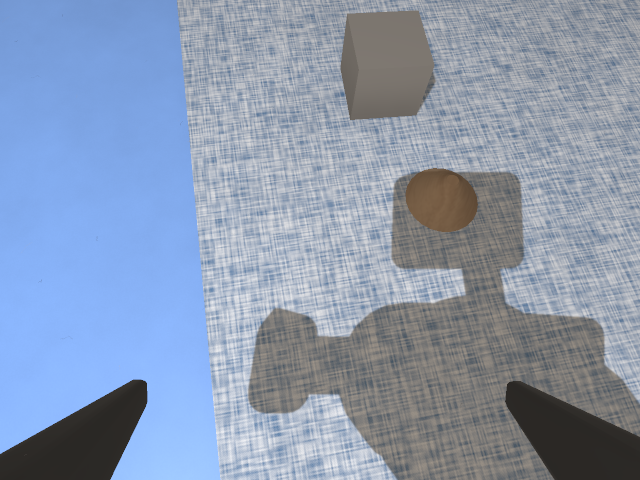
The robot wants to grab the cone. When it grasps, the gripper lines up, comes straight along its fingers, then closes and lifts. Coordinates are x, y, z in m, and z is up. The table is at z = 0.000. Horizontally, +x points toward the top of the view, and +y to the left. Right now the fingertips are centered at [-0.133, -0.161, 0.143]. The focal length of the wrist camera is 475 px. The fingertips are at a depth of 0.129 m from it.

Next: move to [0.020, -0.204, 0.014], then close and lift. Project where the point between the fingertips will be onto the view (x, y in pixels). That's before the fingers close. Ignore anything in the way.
[378, 172]

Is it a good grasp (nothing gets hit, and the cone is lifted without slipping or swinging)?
No.

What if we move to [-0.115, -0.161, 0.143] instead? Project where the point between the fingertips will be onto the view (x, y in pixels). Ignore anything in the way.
[329, 326]

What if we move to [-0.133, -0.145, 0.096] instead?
[275, 406]
